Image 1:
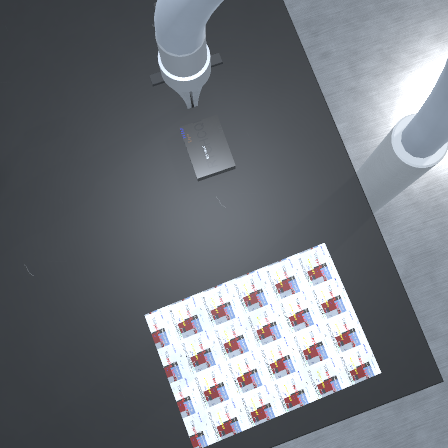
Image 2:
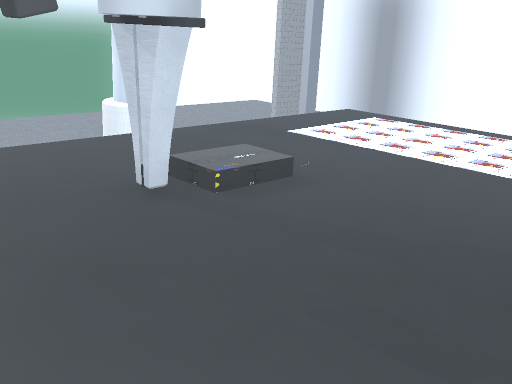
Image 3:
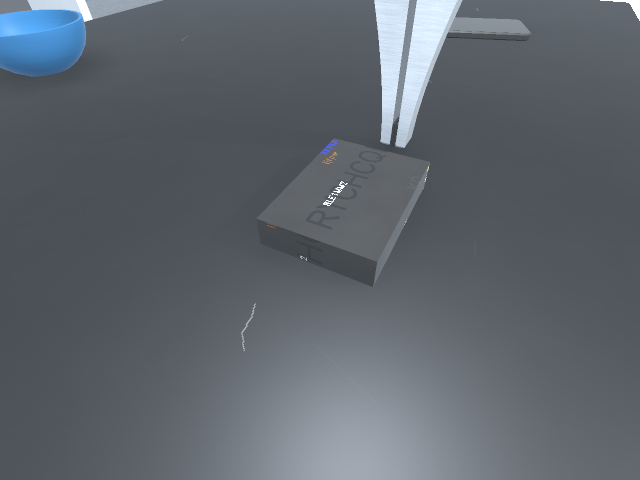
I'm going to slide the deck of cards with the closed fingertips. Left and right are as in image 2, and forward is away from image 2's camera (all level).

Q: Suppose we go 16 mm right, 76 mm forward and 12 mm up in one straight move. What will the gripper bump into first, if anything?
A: The deck of cards
